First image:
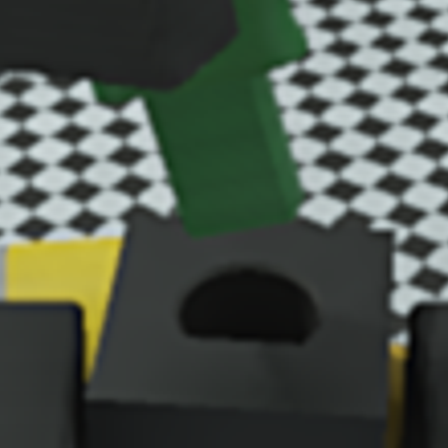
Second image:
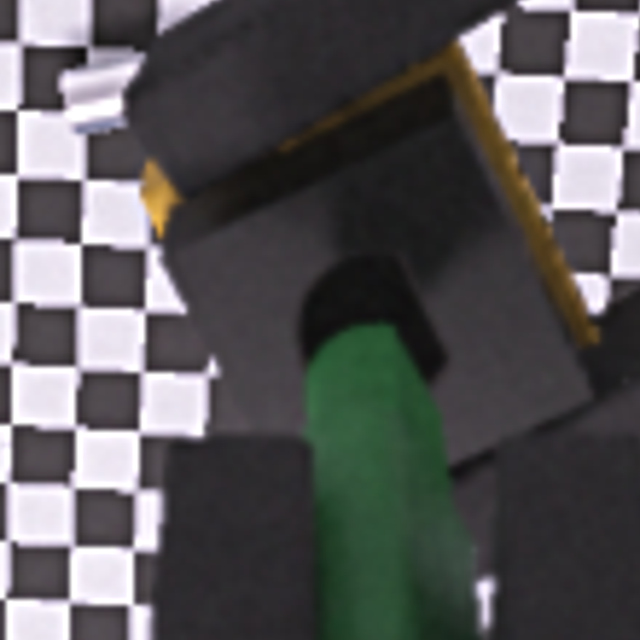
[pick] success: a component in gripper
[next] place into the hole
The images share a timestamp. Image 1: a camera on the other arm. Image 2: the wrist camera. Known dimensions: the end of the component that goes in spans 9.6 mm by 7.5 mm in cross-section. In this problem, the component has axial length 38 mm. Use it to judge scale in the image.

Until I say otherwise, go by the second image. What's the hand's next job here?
Tilt the component's rear end 16.9° toward the viewer, pivoting on its leading end. Then slide it straight in.

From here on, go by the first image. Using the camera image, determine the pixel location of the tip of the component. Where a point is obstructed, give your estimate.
(244, 212)

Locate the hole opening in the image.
(248, 309)

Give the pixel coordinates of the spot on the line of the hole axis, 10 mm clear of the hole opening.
(248, 207)

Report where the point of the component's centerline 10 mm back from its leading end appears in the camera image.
(208, 96)

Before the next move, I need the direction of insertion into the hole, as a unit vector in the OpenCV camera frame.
[0.01, 0.75, 0.66]

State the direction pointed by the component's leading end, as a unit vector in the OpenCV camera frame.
[0.28, 0.80, 0.53]

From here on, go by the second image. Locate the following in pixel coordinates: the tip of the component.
(377, 381)

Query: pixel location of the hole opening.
(378, 330)

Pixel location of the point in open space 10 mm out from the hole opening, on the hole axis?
(383, 377)

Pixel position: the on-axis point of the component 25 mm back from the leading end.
(403, 633)

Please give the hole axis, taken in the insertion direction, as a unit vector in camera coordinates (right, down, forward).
[0.00, -0.38, 0.93]

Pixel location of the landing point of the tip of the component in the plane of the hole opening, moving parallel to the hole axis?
(373, 337)

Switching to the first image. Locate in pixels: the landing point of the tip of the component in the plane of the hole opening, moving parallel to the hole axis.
(244, 304)

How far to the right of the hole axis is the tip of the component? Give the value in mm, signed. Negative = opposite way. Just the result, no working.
-0.3
